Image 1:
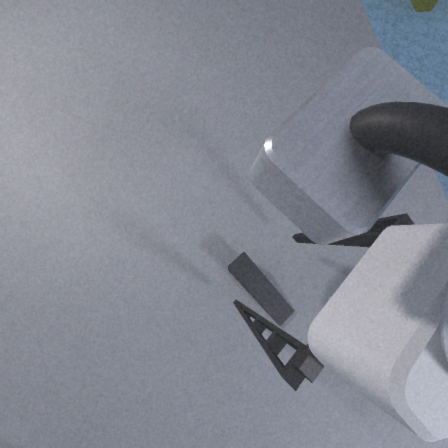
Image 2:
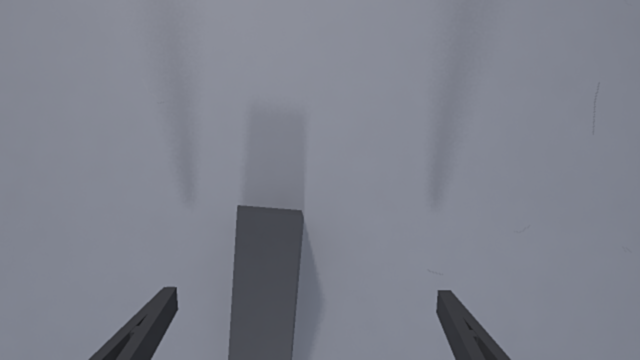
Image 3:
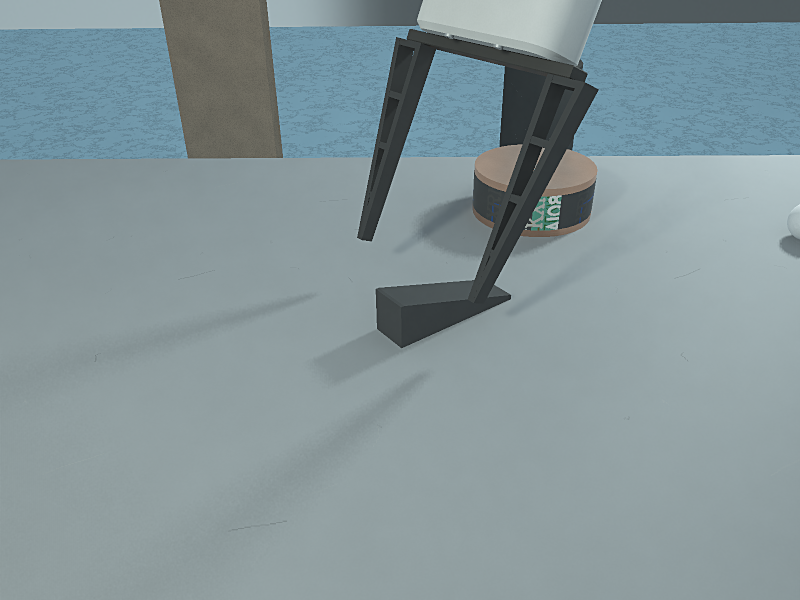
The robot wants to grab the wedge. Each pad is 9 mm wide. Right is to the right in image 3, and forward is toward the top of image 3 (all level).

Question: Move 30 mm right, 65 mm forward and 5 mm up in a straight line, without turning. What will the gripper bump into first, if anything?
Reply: Nothing
